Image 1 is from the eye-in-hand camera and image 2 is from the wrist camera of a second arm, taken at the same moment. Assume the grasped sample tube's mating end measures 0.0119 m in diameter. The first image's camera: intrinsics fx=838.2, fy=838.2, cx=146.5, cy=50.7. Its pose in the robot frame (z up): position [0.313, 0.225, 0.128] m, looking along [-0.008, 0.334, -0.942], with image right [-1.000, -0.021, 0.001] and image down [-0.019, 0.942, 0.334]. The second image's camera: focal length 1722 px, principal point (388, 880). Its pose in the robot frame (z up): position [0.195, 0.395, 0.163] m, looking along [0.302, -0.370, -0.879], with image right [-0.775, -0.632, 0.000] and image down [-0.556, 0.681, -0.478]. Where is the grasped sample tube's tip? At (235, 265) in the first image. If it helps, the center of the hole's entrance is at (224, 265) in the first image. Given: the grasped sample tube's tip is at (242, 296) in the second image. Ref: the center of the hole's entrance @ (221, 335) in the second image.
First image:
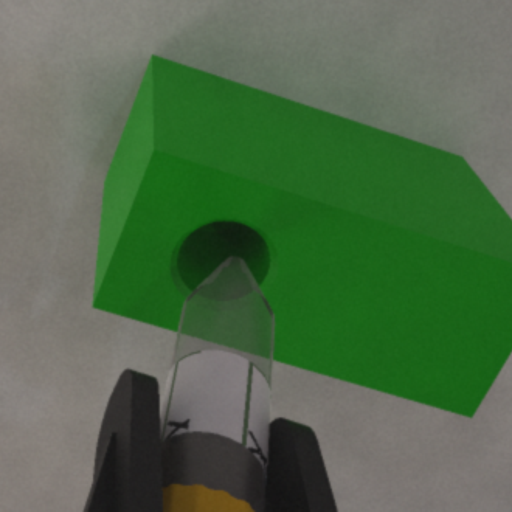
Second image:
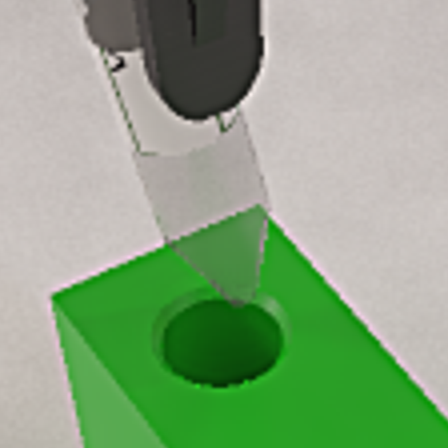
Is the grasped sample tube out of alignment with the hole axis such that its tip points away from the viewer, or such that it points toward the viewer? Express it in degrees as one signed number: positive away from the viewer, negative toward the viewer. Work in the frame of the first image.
-3
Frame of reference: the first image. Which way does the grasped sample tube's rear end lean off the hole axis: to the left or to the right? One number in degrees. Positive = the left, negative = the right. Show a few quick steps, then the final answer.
Tip at (235, 265)
30 mm back along its center line: (211, 444)
If it were straight, that would be at (263, 428)
The difference has a component of 54.3 px to the left
At about 9.4 px/mm, that's 54.3 / 9.4 = 5.8 mm
Its rear end leans asin(5.8 / 30) = 11° that way, so its tip points to the right
Final answer: +11
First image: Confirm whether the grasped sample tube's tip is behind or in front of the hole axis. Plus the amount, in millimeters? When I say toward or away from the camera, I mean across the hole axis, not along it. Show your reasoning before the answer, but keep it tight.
The first image: tip at (235, 265), hole at (224, 265)
The second image: tip at (242, 296), hole at (221, 335)
Let g be the gap along the axis, d the offset away from the first image's camera, and s the offset to the right in the first image
s ≈ 1.5 mm
In the first image it looks 0.1 mm out along the axis: 0.56 g + 0.83 d - 0.01 s = 0.1
In the second image it looks 3.8 mm out along the axis: 0.72 g - 0.56 d - 0.4 s = 3.8
Solving: g = 4.1 mm, d = -2.6 mm
Final answer: 2.6 mm in front
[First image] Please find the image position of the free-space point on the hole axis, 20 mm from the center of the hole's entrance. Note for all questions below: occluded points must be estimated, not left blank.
(238, 359)
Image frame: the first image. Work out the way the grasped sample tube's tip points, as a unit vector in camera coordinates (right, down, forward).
[0.18, -0.41, 0.89]
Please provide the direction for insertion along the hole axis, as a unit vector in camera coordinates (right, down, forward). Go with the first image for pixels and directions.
[0.00, -0.33, 0.94]
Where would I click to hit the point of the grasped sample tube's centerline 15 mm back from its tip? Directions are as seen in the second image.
(203, 180)
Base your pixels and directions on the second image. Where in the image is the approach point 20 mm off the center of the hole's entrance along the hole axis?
(204, 184)
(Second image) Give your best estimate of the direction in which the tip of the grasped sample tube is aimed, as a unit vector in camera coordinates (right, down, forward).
[0.20, 0.50, 0.84]
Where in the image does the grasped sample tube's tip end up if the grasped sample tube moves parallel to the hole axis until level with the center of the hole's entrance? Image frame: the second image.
(245, 324)
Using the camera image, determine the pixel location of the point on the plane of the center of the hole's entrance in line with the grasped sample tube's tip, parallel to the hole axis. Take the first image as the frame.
(232, 248)
